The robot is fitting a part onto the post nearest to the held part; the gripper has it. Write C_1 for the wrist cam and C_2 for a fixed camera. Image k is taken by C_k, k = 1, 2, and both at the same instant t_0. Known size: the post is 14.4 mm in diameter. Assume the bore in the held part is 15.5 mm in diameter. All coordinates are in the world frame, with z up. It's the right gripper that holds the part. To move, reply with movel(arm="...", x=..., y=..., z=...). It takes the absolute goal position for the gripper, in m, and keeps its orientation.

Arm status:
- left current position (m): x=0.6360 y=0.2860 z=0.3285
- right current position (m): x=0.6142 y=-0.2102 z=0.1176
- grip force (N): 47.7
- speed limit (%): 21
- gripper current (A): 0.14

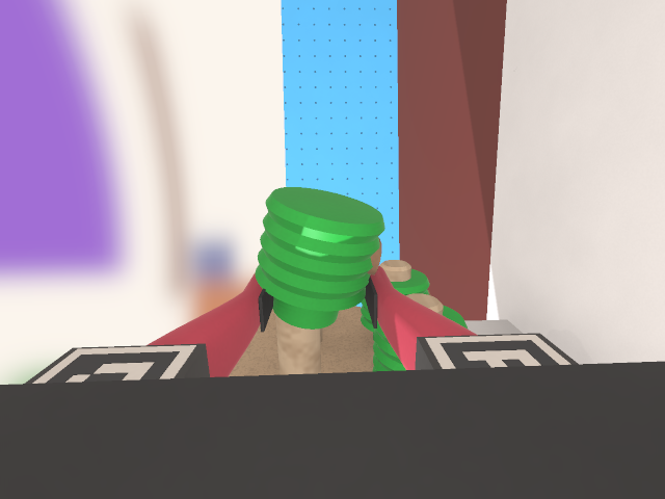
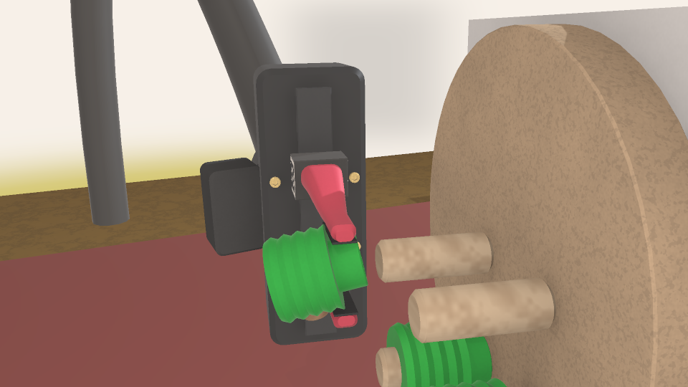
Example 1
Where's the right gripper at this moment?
x=0.6142 y=-0.2102 z=0.1176
